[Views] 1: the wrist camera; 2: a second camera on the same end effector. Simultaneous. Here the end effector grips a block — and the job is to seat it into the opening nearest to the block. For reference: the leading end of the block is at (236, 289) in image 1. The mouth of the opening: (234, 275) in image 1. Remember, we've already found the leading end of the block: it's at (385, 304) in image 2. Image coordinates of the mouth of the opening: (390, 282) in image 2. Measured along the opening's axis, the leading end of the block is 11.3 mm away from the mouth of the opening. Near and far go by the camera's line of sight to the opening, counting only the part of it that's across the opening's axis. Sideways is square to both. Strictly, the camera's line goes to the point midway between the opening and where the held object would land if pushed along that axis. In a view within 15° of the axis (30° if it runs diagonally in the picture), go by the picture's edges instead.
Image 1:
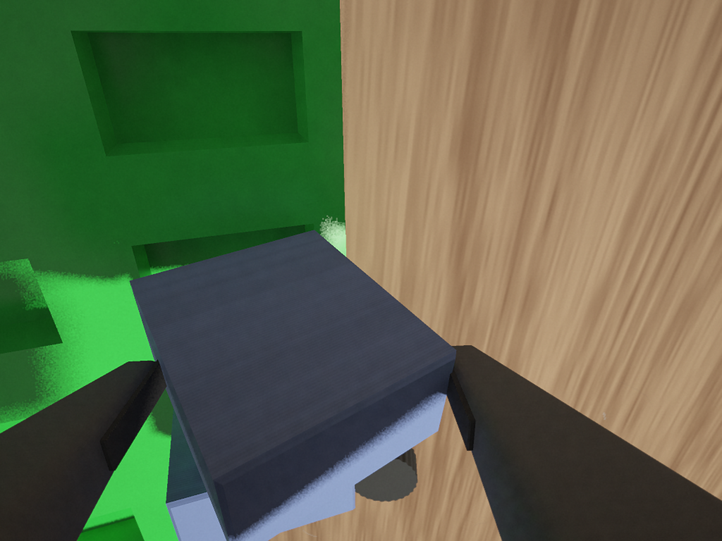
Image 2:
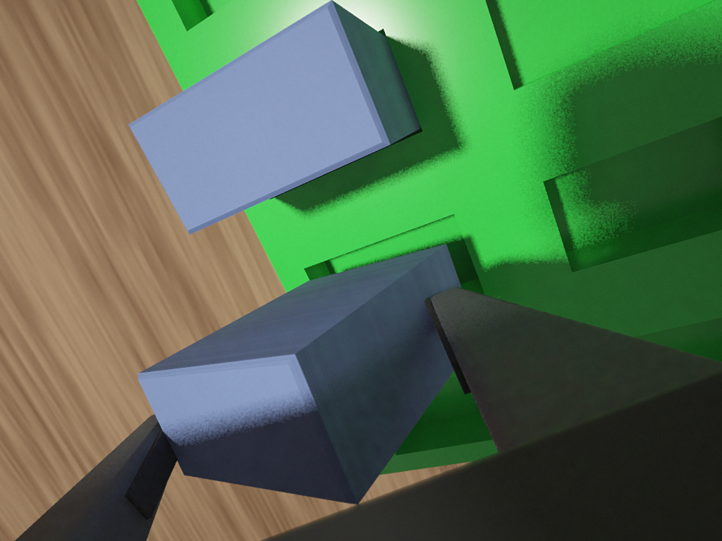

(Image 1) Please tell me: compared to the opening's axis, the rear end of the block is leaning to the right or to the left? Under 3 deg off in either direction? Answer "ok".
Right
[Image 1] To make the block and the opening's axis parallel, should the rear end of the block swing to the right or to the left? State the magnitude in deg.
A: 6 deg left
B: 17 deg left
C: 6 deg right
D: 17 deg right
B
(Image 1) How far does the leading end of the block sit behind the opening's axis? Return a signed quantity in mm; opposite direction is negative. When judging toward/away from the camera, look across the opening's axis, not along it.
-1.7
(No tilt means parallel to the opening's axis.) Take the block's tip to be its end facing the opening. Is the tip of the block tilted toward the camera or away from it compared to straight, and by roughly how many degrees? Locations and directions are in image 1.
Toward the camera, 7°
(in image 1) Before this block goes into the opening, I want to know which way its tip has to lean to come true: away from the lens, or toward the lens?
Away from the lens
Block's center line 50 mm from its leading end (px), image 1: (342, 435)
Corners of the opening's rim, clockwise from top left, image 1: (131, 245), (313, 223), (318, 299), (154, 327)
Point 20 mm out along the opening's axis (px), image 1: (239, 313)
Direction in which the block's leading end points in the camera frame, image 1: [-0.57, -0.48, 0.66]
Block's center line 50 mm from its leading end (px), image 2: (243, 417)
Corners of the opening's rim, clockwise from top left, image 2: (303, 268), (454, 213), (485, 296), (338, 338)
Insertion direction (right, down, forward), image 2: [0.24, -0.36, 0.90]
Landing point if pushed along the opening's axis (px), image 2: (393, 287)
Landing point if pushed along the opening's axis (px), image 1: (233, 269)
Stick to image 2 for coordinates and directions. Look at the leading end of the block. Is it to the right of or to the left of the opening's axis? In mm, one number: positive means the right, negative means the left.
1.2
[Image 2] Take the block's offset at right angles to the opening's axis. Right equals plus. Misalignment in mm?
1.2 mm
